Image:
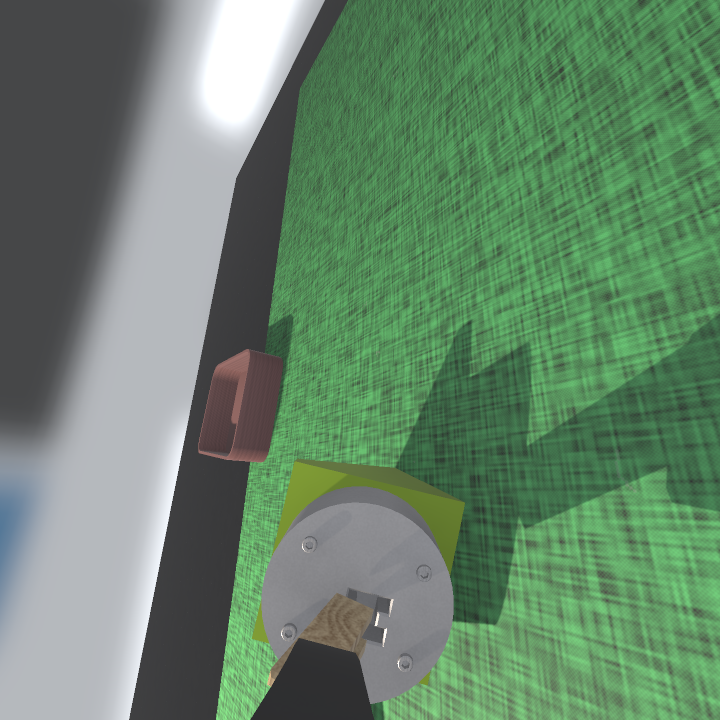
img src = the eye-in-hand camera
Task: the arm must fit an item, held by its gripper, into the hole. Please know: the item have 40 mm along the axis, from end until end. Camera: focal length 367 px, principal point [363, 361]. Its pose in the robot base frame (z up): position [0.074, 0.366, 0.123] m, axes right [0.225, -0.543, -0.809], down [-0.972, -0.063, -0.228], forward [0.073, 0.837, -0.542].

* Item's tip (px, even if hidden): [351, 620]
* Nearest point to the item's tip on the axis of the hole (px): [365, 622]
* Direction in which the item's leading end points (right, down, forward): [0.32, 0.14, 0.94]

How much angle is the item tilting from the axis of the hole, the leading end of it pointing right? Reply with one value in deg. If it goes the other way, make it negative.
+18

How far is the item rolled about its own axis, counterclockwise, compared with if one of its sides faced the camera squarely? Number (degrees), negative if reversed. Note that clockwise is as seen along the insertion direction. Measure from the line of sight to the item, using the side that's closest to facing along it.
+21

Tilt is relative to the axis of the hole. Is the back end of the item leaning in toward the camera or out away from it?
toward
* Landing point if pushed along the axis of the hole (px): [351, 614]

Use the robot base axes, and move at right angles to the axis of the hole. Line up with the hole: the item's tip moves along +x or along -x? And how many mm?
0.2 mm +x
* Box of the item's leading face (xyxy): [332, 595, 370, 645]

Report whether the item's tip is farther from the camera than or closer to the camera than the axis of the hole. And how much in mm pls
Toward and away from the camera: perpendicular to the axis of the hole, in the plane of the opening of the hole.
0.5 mm closer
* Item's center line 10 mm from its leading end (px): [339, 637]

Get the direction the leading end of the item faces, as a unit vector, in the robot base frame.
[0.00, 0.60, -0.80]
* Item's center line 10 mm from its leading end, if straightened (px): [349, 641]

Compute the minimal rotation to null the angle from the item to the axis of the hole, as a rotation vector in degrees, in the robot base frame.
[18, 0, 0]

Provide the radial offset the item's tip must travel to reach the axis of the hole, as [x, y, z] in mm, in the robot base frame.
[0.2, -2.6, -3.7]
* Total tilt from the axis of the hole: 18 degrees
